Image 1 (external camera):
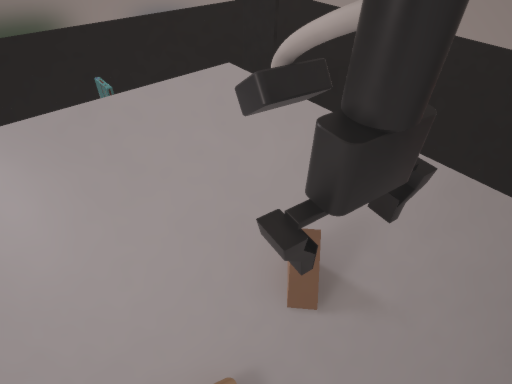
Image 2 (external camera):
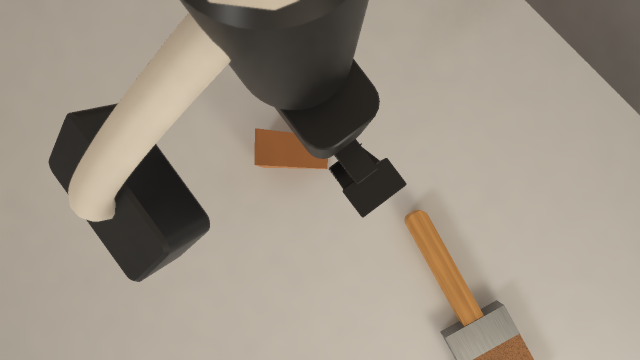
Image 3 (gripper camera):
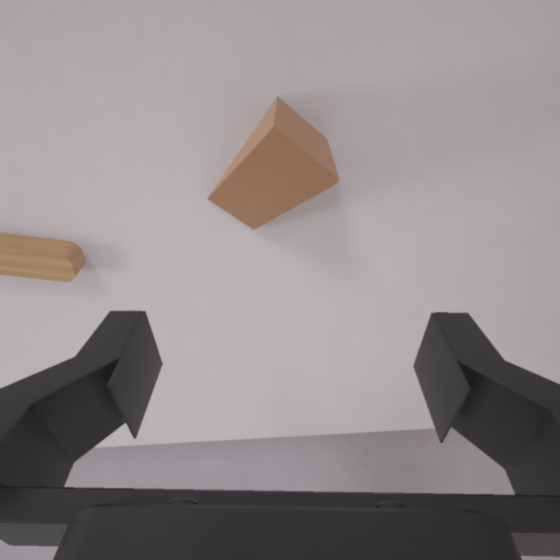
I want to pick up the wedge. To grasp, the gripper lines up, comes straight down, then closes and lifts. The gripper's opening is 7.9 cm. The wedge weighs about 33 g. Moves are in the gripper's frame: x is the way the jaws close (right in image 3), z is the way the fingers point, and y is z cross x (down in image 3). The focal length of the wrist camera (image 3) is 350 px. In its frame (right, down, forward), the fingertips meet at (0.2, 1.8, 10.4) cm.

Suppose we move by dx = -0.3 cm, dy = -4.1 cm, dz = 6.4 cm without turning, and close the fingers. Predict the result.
It's held firmly, and lifts cleanly.

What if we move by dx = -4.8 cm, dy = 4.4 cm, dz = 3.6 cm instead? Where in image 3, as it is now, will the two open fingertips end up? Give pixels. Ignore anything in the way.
(97, 346) and (268, 347)

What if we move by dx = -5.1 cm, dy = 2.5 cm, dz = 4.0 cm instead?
(81, 309) and (261, 310)
